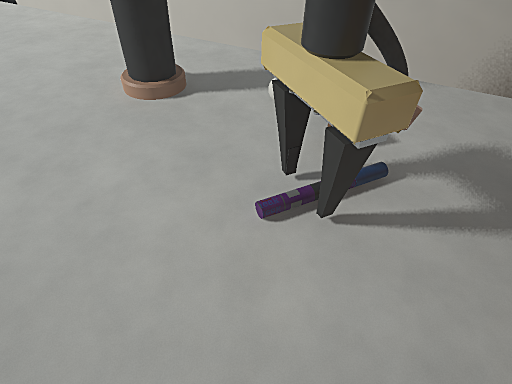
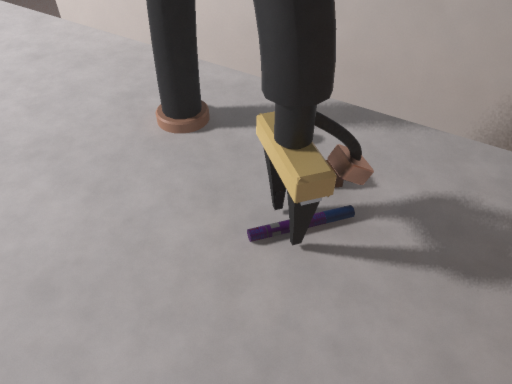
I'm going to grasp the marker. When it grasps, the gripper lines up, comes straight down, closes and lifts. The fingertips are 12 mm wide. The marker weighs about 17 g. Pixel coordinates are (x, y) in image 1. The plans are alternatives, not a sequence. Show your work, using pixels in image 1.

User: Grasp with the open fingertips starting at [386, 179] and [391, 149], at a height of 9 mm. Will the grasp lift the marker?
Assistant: Way in: clear.
The fingers overlap it by 7 mm from their tips.
They only catch its edge, so the first finger pushes it aside.
Answer: No.

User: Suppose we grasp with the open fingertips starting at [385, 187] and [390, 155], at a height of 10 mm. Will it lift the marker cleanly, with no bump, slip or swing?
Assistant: Way in: clear.
The fingers overlap it by 7 mm from their tips.
They meet a corner or a slope.
That's too steep for friction to hold.
Answer: No.

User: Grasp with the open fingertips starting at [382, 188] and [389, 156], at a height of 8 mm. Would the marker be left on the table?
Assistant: Way in: clear.
The fingers overlap it by 9 mm from their tips.
They only catch its edge, so the first finger pushes it aside.
Answer: Yes
